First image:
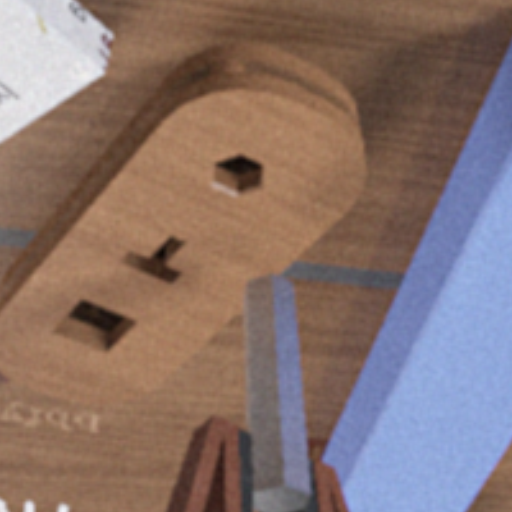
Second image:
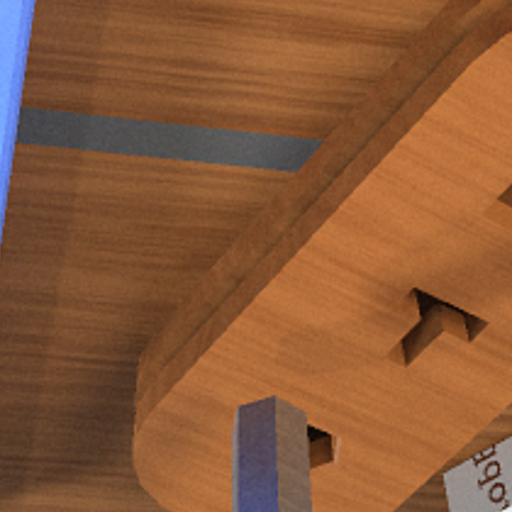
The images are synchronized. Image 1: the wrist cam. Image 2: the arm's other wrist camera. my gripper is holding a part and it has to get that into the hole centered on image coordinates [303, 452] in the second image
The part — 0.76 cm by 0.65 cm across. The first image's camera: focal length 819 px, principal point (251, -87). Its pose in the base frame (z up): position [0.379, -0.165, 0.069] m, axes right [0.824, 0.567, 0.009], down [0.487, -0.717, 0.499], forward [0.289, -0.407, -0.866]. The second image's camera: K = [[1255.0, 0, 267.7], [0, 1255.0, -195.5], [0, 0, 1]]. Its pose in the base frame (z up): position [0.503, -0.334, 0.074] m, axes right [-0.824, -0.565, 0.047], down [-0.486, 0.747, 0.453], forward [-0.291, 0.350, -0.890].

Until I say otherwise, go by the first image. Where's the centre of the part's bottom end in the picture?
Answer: (267, 289)
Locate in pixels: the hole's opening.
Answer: (238, 175)
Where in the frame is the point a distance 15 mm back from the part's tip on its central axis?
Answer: (273, 399)
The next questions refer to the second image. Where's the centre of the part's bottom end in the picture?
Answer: (268, 423)
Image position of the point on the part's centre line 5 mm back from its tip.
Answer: (270, 471)
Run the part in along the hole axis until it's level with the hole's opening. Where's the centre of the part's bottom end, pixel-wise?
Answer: (265, 357)
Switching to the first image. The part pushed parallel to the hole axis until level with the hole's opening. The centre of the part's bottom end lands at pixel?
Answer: (266, 244)
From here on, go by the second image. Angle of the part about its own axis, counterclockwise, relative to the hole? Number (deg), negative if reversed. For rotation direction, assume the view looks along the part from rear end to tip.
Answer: -4
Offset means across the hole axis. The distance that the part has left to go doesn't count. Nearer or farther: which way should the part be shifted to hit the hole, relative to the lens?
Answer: Farther
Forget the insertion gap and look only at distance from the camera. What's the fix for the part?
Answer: Move it away from the camera.
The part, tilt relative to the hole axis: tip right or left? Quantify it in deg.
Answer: 1° right
